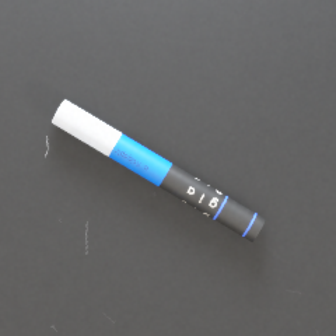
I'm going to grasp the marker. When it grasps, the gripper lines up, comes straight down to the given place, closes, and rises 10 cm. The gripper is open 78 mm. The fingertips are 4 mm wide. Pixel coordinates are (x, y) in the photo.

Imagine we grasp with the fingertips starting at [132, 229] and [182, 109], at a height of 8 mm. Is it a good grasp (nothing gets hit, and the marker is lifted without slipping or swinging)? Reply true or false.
true
